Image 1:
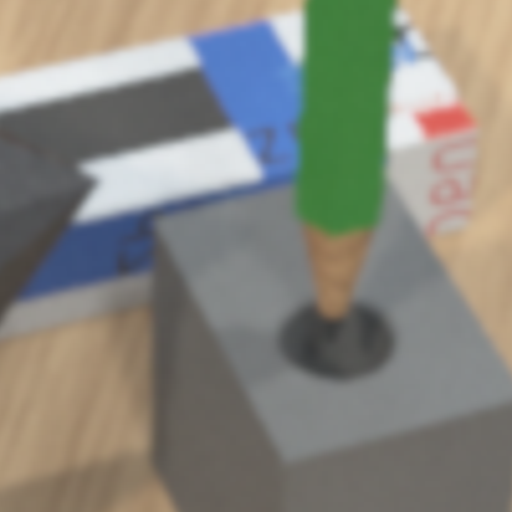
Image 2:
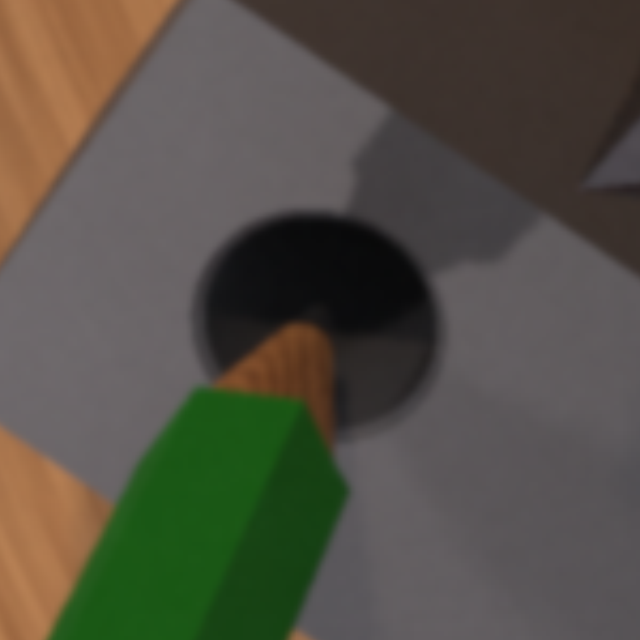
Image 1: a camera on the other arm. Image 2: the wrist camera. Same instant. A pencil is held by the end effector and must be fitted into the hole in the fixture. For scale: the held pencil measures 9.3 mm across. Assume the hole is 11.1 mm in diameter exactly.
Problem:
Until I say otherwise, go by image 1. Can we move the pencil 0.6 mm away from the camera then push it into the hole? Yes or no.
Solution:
Yes. It's already straight, so go ahead.
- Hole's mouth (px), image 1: (337, 336)
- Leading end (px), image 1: (331, 339)
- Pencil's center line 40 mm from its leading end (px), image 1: (350, 23)
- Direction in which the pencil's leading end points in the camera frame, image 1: [0.02, 0.74, 0.67]
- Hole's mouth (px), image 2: (317, 328)
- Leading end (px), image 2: (319, 313)
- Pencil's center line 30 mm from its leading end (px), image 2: (185, 602)
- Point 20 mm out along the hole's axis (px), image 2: (231, 512)
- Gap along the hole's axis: 0.2 mm
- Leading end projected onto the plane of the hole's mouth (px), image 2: (320, 312)
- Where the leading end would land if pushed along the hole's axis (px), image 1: (331, 340)
